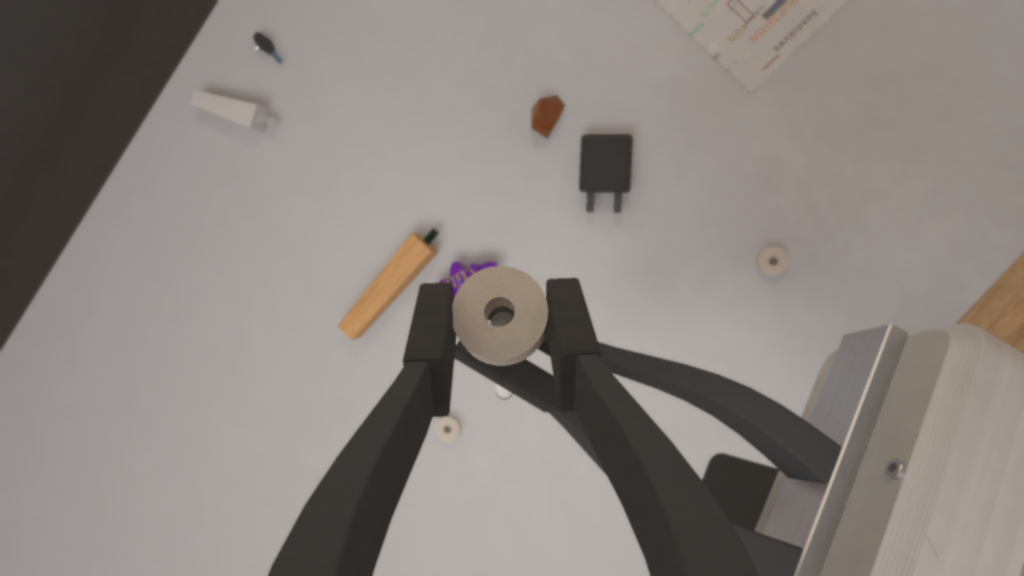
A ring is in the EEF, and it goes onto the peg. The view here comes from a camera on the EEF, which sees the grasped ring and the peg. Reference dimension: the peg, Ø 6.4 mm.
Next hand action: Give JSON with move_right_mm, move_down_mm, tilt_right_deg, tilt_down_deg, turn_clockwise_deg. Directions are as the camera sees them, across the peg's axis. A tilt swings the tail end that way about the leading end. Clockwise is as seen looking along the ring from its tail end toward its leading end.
{"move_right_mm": 0.2, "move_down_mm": 0.0, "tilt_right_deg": 5, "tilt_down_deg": 0, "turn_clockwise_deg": 0}
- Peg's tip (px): [503, 324]
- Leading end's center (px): [502, 320]
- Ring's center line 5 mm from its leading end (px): [500, 314]
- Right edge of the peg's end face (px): [516, 324]
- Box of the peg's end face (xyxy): [490, 311, 516, 336]
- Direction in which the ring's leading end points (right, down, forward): [0.07, 0.30, 0.95]
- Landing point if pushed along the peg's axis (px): [502, 324]
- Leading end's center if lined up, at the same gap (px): [503, 320]
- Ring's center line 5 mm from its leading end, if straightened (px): [502, 314]
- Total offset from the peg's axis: 0.2 mm
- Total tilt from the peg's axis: 4.6°
